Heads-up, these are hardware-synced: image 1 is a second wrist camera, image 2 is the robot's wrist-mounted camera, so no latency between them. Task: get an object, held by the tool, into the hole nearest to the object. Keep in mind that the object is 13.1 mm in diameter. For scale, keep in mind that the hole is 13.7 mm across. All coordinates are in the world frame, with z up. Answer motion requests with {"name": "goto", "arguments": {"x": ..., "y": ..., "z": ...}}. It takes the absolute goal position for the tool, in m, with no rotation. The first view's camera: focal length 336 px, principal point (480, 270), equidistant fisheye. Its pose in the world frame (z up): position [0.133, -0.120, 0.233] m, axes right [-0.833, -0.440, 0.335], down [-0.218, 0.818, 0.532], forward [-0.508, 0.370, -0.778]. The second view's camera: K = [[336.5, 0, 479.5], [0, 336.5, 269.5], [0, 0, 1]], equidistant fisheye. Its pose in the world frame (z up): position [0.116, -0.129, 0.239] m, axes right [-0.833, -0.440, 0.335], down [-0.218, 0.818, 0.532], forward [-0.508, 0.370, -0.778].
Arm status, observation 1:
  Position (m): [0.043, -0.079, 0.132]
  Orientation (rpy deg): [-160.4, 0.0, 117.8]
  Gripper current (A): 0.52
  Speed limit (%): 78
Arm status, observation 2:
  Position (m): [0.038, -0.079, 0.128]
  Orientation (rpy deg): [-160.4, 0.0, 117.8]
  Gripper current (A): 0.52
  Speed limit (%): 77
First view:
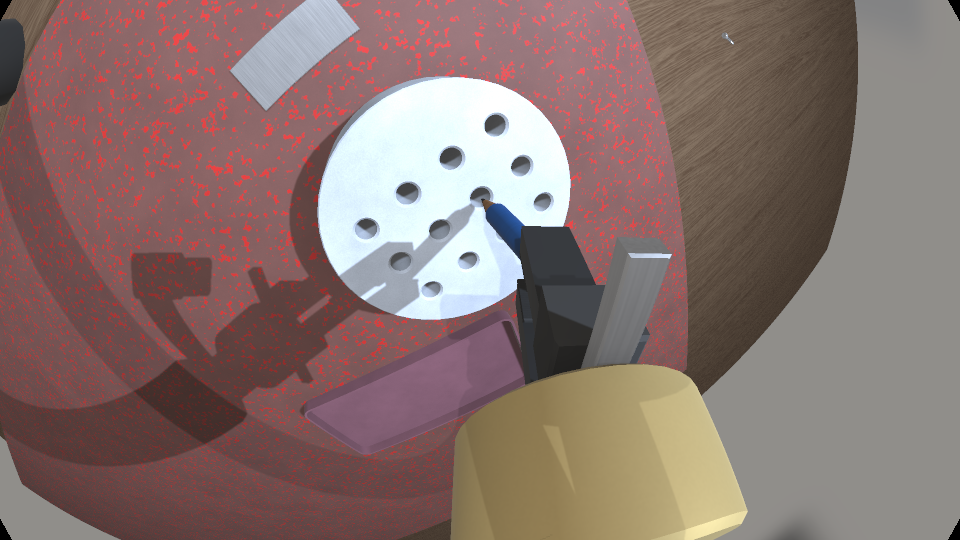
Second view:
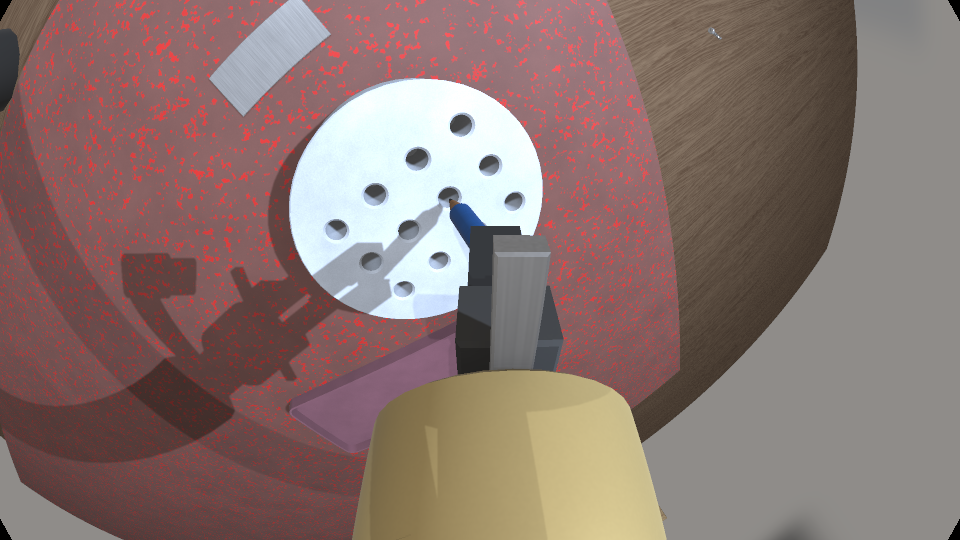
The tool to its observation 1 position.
{"name": "goto", "arguments": {"x": 0.043, "y": -0.079, "z": 0.132}}
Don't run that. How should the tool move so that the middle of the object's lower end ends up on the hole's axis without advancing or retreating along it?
{"name": "goto", "arguments": {"x": 0.038, "y": -0.079, "z": 0.128}}
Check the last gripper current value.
0.52 A
